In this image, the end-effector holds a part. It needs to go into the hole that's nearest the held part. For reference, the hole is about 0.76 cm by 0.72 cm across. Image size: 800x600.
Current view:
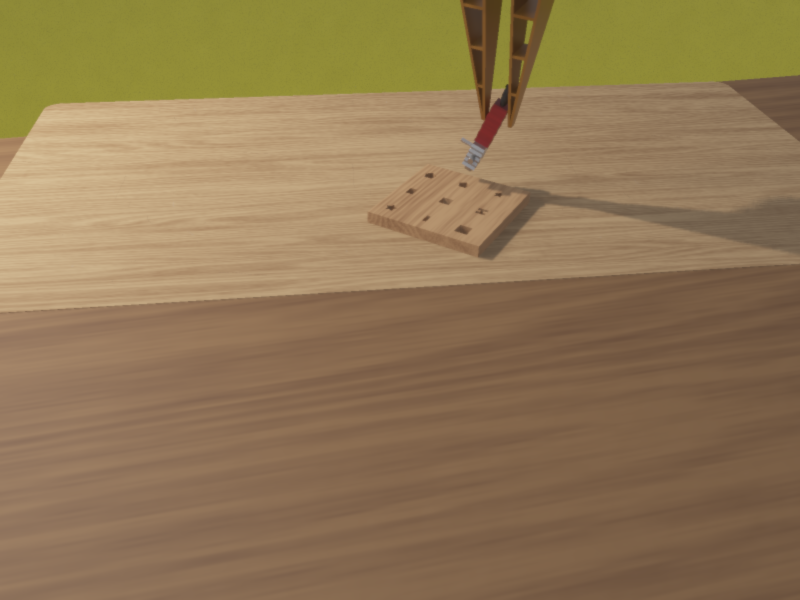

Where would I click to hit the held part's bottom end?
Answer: [468, 168]
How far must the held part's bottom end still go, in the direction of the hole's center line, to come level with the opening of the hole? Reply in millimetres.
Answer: 8.0 mm
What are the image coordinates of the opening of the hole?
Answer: [463, 185]
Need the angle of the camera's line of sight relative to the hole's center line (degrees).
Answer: 62
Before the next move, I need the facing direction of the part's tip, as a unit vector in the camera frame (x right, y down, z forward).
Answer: [-0.36, 0.67, 0.65]
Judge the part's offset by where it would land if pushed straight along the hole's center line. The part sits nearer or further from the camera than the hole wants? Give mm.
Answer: Further, 8.1 mm.
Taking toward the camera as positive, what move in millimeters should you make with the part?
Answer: 8.1 mm
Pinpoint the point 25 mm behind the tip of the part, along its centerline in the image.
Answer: [485, 136]
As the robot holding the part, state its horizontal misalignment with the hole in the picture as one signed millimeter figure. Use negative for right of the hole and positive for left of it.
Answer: -2.1 mm
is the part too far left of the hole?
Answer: no
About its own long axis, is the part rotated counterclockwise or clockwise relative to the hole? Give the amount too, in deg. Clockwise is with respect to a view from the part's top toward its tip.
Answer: Unclear from this view: somewhere between 25° clockwise and 17° counterclockwise. A closer look or another angle would help.
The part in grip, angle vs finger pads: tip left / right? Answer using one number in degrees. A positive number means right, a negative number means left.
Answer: -19
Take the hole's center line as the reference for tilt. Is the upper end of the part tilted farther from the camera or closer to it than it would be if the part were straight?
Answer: closer
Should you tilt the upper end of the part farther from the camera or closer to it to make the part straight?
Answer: farther
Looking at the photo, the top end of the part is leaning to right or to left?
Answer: right
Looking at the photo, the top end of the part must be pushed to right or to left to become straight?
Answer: left
